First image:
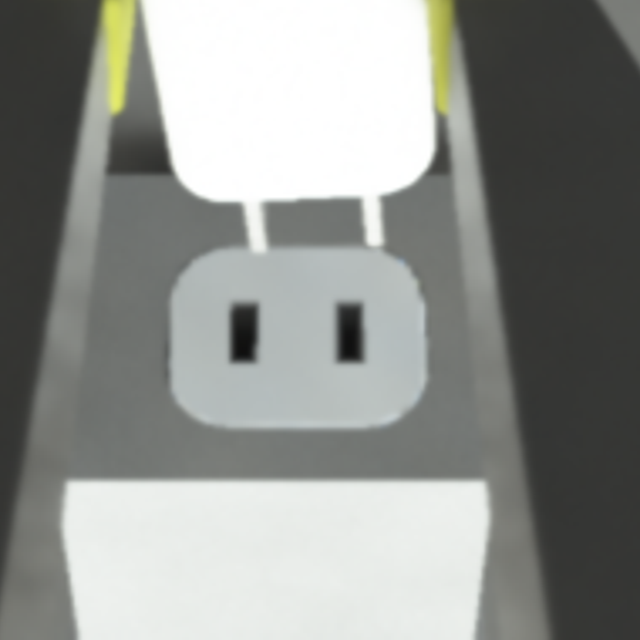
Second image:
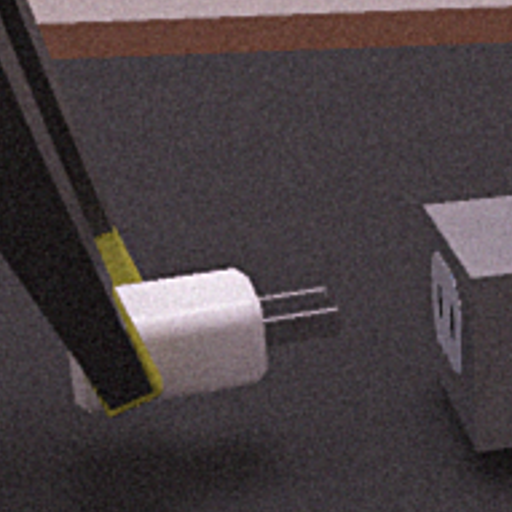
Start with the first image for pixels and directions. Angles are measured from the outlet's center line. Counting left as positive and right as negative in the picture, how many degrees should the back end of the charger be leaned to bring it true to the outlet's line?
-5°
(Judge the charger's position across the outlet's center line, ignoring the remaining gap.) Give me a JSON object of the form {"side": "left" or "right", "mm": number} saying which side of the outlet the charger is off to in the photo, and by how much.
{"side": "right", "mm": 2.2}
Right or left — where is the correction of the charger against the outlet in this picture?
Left
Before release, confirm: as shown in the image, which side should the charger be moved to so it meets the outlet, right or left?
Left
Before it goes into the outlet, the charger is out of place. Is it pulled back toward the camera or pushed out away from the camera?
Pulled back
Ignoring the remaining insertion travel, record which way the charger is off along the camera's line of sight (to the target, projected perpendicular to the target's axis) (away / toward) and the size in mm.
Toward, 2.9 mm
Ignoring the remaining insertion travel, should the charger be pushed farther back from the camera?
Yes.
